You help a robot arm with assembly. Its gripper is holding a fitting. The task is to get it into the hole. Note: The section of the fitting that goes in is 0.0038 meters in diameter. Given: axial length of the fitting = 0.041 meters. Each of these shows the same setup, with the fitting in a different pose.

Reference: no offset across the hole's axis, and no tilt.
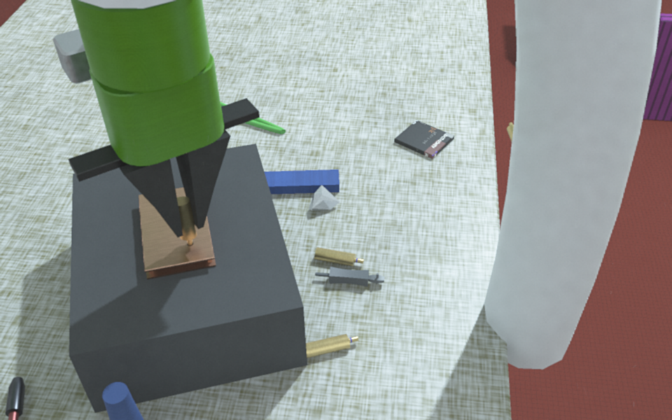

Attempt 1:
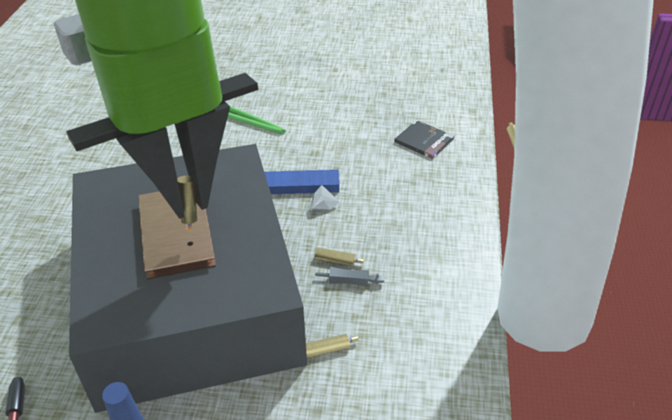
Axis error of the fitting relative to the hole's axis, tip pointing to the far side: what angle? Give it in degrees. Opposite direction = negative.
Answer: -8
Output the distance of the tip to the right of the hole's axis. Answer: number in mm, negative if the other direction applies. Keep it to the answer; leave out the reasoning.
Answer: 1.6
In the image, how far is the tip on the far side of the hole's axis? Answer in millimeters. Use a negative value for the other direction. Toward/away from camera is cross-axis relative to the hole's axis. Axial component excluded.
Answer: -0.8
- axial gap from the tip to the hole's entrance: 14.7 mm

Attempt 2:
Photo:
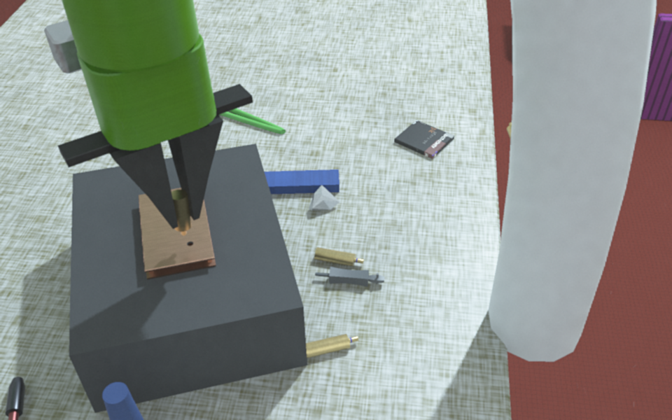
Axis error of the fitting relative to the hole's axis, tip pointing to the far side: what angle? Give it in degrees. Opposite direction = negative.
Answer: 7
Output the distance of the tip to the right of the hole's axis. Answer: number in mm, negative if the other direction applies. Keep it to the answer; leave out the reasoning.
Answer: -2.8
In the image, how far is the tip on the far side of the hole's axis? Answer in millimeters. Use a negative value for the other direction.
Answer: -0.8
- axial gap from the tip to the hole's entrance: 11.8 mm

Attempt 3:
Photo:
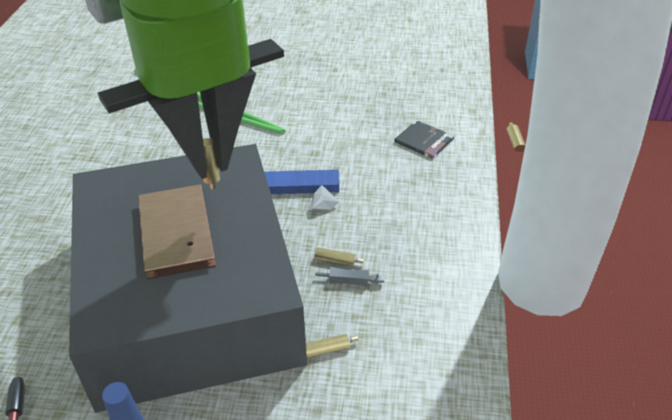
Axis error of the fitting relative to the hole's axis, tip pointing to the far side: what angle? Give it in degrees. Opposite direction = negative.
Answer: 0
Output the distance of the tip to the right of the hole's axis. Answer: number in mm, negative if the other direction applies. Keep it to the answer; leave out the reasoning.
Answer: 23.5
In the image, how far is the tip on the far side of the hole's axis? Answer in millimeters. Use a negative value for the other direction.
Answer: 25.7
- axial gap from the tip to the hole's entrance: 25.9 mm

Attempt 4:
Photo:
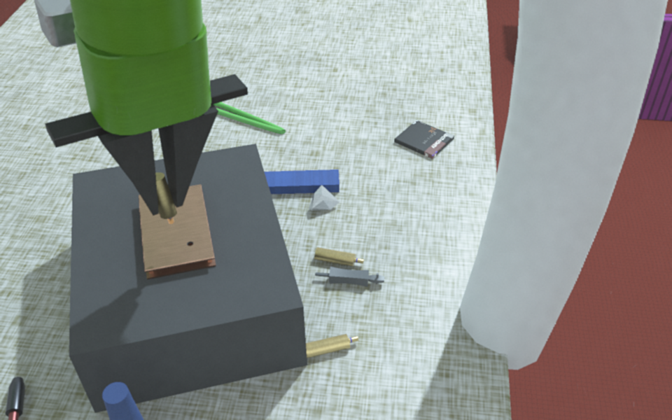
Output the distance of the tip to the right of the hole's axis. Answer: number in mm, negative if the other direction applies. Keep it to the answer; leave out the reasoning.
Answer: -9.2
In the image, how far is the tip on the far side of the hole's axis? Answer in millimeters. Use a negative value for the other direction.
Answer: 0.0
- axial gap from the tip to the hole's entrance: 24.1 mm

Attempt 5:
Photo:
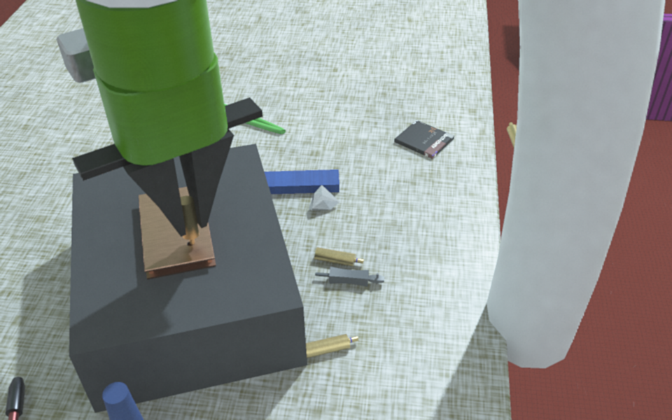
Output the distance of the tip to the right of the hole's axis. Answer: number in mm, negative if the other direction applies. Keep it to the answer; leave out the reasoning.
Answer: 1.6
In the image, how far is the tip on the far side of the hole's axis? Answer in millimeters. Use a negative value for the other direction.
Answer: 0.2
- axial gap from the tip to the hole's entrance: 0.2 mm

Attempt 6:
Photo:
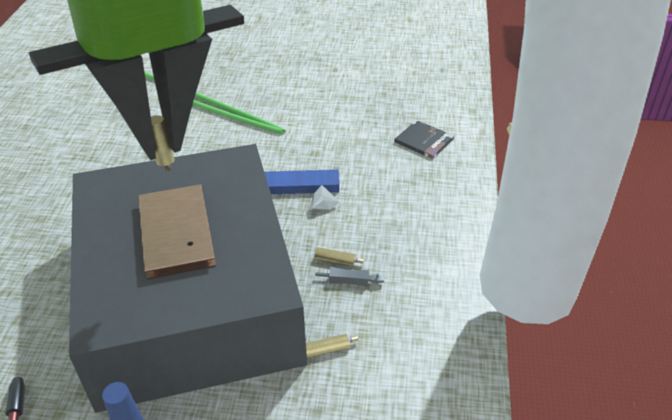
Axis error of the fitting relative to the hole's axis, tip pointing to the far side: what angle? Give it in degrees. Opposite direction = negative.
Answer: 2
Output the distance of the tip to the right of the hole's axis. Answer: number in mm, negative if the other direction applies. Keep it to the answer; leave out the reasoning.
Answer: -3.8
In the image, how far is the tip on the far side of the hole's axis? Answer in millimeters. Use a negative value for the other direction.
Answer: 3.2
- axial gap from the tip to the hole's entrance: 67.0 mm

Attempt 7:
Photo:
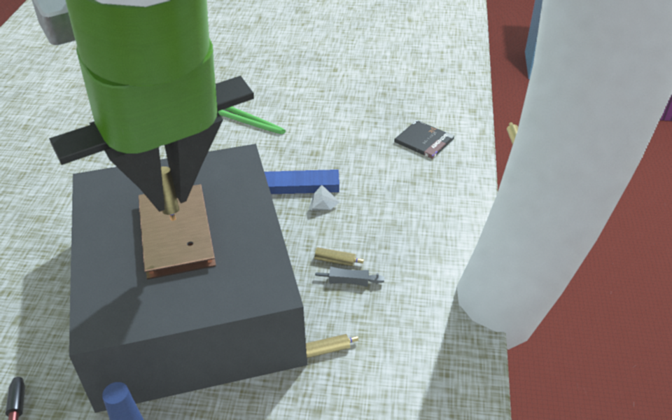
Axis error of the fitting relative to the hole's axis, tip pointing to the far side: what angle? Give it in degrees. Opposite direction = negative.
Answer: -5
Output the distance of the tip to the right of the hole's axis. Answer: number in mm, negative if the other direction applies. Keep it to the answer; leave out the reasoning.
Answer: -7.6
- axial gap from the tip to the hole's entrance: 25.6 mm
